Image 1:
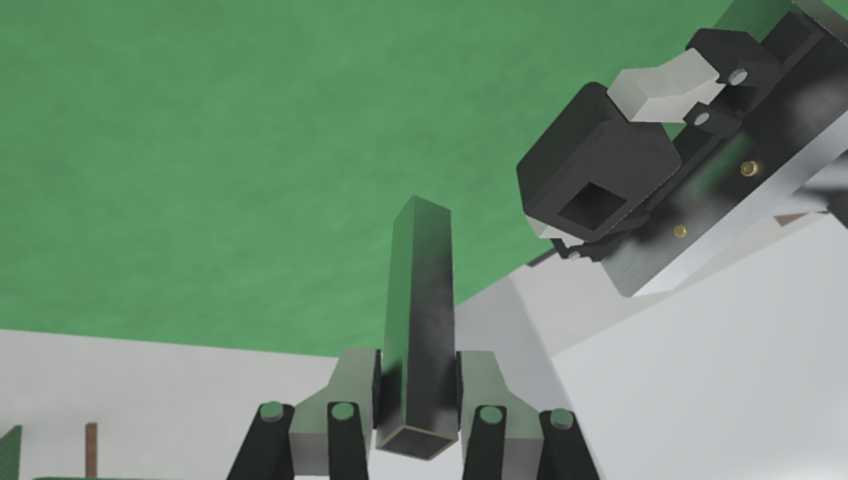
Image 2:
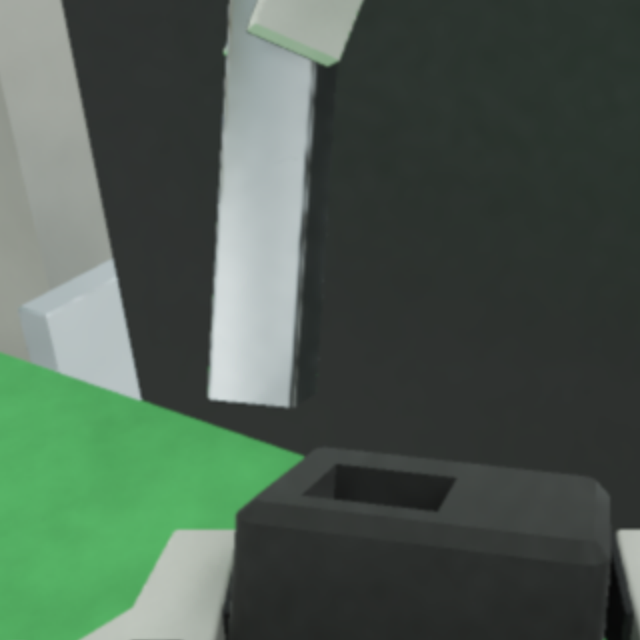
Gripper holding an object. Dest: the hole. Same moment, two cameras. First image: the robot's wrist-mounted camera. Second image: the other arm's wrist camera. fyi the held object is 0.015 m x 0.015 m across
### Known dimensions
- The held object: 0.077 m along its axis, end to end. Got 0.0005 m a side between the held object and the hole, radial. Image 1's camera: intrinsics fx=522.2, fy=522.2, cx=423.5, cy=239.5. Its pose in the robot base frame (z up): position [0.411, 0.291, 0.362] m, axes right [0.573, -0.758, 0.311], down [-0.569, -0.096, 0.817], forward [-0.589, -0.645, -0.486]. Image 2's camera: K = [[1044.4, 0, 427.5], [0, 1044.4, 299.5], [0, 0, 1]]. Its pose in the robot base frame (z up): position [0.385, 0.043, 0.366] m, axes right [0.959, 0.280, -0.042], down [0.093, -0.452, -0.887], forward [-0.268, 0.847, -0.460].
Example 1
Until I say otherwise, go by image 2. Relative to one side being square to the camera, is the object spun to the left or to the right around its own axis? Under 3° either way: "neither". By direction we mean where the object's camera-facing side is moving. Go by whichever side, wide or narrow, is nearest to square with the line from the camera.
left
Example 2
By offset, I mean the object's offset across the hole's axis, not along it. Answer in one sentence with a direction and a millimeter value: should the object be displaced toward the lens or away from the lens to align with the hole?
It should be displaced 53.0 mm toward the lens.
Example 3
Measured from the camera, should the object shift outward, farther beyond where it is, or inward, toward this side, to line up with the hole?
Inward
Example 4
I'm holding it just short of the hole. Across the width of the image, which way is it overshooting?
To the left.
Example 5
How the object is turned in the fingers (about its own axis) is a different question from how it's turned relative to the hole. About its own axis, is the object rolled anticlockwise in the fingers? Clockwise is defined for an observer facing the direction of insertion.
no
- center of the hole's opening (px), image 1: (591, 207)
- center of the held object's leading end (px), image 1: (422, 217)
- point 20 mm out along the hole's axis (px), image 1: (605, 251)
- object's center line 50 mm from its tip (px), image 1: (418, 344)
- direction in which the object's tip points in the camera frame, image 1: [0.02, -0.71, 0.70]
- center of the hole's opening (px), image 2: (383, 486)
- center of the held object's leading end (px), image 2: (263, 395)
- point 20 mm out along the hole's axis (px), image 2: (394, 323)
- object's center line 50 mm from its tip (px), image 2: (281, 99)
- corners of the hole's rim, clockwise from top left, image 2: (300, 495), (336, 463), (457, 477), (437, 511)
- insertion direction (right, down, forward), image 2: [-0.07, 0.99, 0.09]
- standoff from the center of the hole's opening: 0.4 mm
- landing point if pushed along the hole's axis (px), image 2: (263, 397)
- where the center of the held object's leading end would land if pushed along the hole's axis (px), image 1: (422, 216)
